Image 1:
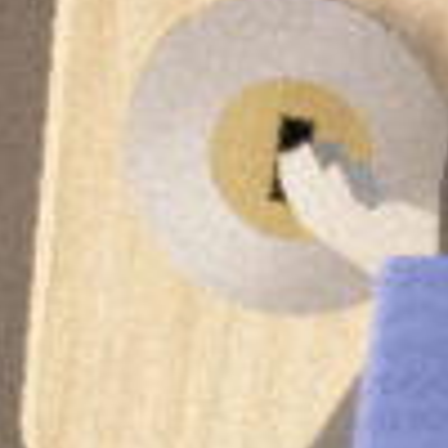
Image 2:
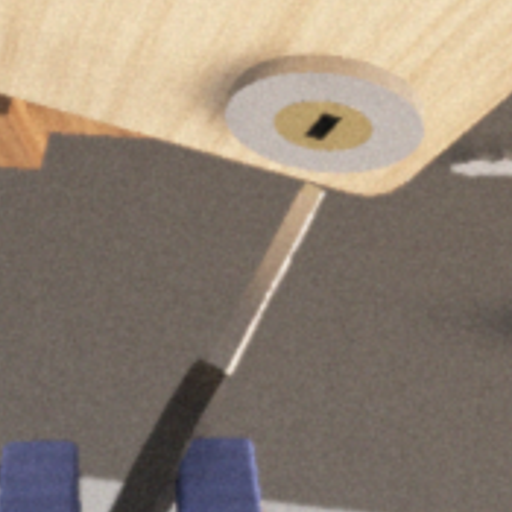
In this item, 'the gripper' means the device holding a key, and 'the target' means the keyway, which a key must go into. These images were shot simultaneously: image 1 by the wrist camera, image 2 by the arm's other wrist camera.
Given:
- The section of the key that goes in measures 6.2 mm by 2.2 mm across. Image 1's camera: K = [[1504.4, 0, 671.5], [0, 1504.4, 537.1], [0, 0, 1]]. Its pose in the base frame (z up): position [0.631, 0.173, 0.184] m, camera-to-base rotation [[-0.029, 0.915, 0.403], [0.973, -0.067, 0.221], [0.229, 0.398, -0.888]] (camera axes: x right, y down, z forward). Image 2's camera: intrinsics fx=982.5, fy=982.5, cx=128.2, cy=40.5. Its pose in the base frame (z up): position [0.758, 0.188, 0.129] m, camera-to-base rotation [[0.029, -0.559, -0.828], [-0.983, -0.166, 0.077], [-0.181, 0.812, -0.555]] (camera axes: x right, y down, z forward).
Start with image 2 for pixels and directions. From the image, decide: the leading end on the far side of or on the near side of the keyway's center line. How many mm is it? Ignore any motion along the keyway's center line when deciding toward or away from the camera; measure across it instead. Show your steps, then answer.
Leading end at x=314, y=190, keyway at x=322, y=126
Gap along the axis ≈ 8.4 mm
Pushed straight in, it lands at x=319, y=130
Its miss has a component of 4.0 px to the far side
Scale that way ≈ 4.06 px/mm
Offset = 4.0 / 4.06 = 1.0 mm
Answer: Far side, 1.0 mm
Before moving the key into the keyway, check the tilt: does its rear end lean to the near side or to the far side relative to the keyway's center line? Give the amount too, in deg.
Near side, 7 degrees
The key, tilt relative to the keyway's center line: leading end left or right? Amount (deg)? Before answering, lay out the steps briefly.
Leading end at x=314, y=190
30 mm back along its center line: x=198, y=406
If it were straight, that would be at x=292, y=449
The difference has a component of 96.4 px left
At about 9.76 px/mm, that's 96.4 / 9.76 = 9.9 mm
Its rear end leans asin(9.9 / 30) = 19° that way, so its leading end points right
Answer: Right, 19 degrees
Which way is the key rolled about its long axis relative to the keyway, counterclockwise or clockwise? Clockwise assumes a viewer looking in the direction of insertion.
Counterclockwise
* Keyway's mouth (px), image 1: x=292, y=160
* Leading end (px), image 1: x=295, y=166
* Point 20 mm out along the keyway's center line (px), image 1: x=294, y=215
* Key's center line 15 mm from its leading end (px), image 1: x=382, y=221
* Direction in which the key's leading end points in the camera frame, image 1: [-0.55, -0.41, 0.73]
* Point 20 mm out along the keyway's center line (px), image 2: x=310, y=278
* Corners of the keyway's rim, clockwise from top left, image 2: x=323, y=111, x=343, y=117, x=322, y=140, x=302, y=135
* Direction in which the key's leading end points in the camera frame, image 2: [0.50, -0.67, 0.55]
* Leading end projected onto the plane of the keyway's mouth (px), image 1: x=295, y=146
